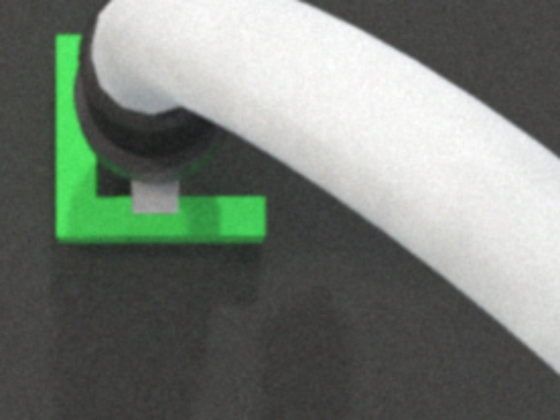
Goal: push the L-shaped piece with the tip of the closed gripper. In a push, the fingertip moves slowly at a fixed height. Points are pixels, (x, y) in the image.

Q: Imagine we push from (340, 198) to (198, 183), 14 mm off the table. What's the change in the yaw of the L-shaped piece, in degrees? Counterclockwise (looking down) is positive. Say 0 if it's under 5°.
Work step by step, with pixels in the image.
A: In the image, it goes mostly left.
The center of mass is at (124, 177).
The push's line passes through the center of mass.
Pushing left, through the center of mass, slides it with almost no turn.
Answer: 0
